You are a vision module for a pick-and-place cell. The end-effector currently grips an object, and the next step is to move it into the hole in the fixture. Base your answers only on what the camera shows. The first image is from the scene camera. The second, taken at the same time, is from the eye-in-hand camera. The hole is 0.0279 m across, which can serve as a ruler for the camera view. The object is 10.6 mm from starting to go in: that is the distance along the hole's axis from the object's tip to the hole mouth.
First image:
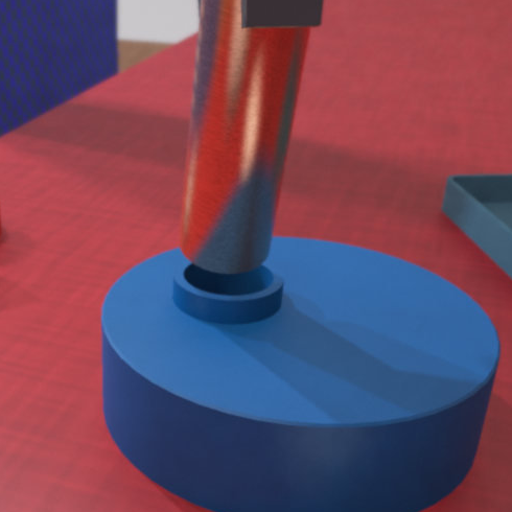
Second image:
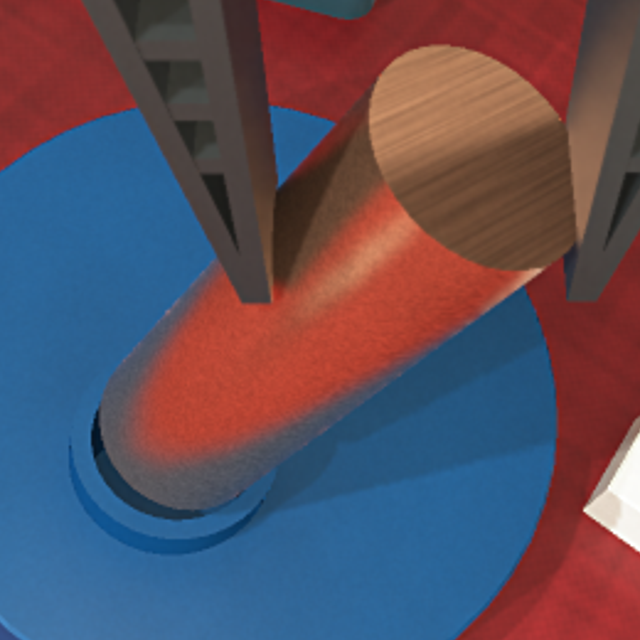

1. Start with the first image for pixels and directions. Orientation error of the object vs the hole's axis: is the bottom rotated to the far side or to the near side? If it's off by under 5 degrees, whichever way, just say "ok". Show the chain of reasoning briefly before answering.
If it were straight, the object would be seen about 66° from end-on
It's seen about 52° from end-on
Its back end leans 66 - 52 = 14° to the near side, so its bottom points to the far side
Final answer: Far side
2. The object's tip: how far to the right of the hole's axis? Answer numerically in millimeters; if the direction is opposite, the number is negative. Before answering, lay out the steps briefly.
Bottom at x=224, y=244, hole at x=228, y=275
Gap along the axis ≈ 10.6 mm
Pushed straight in, it lands at x=222, y=275
Its miss has a component of 5.9 px left
Scale that way ≈ 3.25 px/mm
Offset = 5.9 / 3.25 = 1.8 mm
Final answer: -1.8
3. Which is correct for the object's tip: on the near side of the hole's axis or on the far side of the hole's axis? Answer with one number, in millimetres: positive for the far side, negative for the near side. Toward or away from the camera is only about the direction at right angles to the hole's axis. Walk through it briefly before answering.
The first image: bottom at x=224, y=244, hole at x=228, y=275
The second image: bottom at x=185, y=423, hole at x=178, y=437
Let g be the gap along the axis, d the offset away from the first image's camera, and s the offset to the right in the first image
s ≈ -1.8 mm
In the first image it looks 9.3 mm out along the axis: 0.9 g + 0.43 d = 9.3
In the second image it looks 0.4 mm across the axis (right is positive): -0.99 d + 0.1 s = 0.4
Solving: g = 10.6 mm, d = -0.6 mm
Final answer: -0.6
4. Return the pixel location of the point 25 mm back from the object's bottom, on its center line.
x=233, y=175
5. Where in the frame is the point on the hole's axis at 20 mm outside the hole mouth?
x=232, y=215
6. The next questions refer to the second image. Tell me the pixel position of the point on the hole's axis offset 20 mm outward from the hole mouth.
x=194, y=387
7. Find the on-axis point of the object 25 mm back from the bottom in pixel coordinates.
x=250, y=364
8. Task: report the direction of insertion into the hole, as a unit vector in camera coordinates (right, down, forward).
[-0.27, 0.51, 0.82]
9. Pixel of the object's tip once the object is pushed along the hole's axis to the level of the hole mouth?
x=178, y=448
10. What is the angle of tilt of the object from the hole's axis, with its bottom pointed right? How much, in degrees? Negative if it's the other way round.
-14
